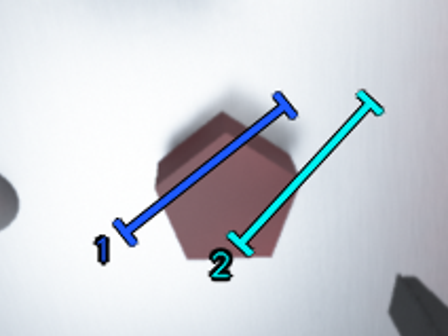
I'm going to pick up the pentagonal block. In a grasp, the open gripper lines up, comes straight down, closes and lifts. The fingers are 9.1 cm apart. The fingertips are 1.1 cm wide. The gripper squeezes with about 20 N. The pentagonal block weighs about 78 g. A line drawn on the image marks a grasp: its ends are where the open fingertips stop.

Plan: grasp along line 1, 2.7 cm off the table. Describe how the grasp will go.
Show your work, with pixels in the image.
Open fingertips: [125, 232] and [285, 105]
Way in: clear.
The fingers overlap it by 0.5 cm from their tips.
Width at the pads: 4.8 cm
Once gripped, the pads press on it about 20° from head-on.
Weight: about 78 g
Center of mass: [225, 191], 1.8 cm horizontally from the middle of where it's gripped
The pads can hold that.
Answer: It's held firmly, and lifts cleanly.
